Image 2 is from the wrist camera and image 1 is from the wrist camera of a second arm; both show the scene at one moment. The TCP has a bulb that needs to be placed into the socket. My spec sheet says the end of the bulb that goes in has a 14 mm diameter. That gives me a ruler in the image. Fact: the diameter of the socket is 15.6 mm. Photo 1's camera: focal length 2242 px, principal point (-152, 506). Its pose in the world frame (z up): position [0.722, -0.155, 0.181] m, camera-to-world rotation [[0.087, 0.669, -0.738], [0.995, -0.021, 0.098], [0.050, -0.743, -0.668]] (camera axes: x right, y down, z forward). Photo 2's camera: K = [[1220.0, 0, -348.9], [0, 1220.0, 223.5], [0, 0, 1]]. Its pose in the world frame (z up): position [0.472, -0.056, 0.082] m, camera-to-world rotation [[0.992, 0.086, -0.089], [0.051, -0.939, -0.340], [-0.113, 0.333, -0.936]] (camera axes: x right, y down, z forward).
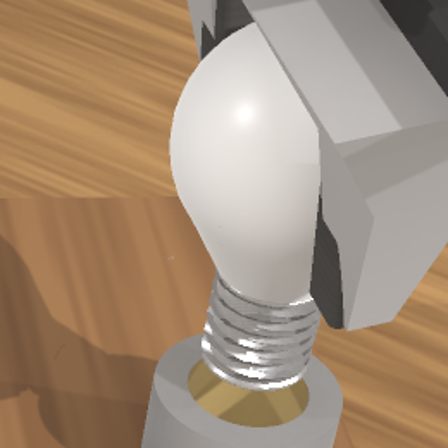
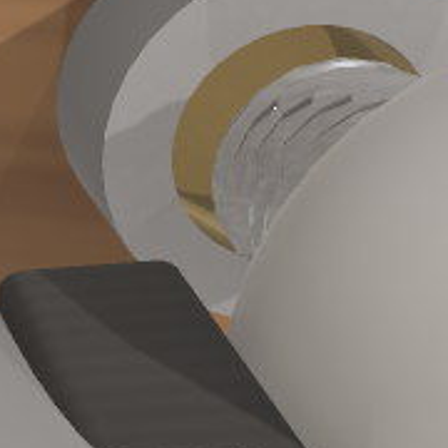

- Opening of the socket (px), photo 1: (248, 388)
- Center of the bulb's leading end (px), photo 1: (253, 359)
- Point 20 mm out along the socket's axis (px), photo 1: (276, 260)
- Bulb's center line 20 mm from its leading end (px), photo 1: (282, 228)
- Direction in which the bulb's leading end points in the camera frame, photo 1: [-0.05, 0.74, 0.67]
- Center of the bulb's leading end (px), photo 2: (328, 169)
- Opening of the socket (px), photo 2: (300, 147)
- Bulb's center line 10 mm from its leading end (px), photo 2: (407, 225)
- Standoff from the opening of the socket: 4.6 mm
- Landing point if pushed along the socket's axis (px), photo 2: (298, 148)
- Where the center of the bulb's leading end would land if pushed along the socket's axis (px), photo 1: (247, 387)
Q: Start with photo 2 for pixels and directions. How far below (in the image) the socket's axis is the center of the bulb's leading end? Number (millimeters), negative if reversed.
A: 0.1
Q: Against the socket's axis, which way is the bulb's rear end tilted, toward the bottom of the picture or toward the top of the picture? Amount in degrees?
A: 0 deg
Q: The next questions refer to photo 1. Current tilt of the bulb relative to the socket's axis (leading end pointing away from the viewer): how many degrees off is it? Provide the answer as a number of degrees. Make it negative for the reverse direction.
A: 0
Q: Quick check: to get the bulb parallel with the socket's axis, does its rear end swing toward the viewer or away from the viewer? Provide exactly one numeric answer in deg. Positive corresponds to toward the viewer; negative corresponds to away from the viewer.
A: 0
